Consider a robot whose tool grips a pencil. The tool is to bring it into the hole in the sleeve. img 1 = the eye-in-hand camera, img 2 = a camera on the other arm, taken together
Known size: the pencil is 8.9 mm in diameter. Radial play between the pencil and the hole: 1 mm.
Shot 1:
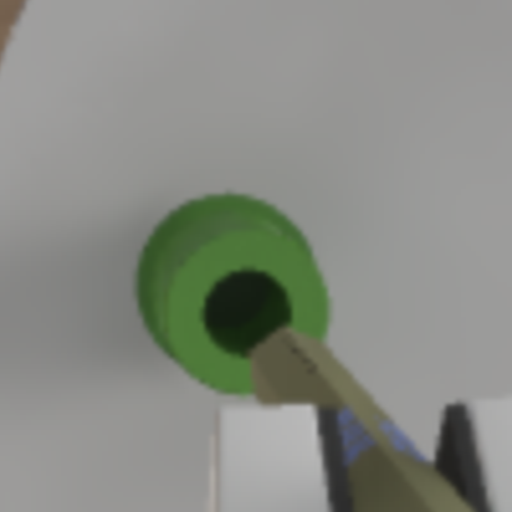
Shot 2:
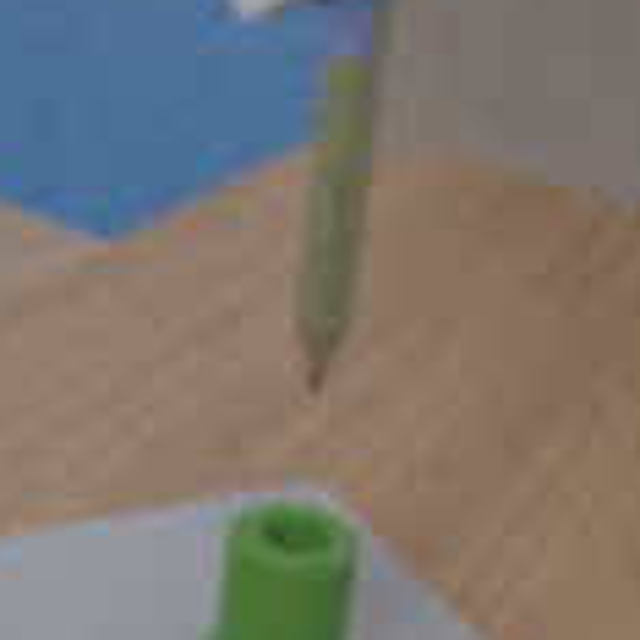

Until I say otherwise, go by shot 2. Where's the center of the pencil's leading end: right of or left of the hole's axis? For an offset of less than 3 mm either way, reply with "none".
none
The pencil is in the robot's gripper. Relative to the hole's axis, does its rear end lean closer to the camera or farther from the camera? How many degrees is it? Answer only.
0.1 deg closer
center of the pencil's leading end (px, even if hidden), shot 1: (274, 348)
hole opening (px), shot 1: (247, 313)
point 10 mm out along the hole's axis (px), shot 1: (256, 326)
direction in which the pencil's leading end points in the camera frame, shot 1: [0.02, -0.07, 1.00]
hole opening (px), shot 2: (294, 534)
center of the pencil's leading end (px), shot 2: (313, 392)
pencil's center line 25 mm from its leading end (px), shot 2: (333, 233)
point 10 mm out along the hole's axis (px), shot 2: (302, 478)
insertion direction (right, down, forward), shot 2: [-0.05, 0.81, 0.59]
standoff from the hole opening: 25 mm
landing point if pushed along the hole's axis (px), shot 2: (293, 534)
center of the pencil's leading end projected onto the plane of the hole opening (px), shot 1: (249, 313)
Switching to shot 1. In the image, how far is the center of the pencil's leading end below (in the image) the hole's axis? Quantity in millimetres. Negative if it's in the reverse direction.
0
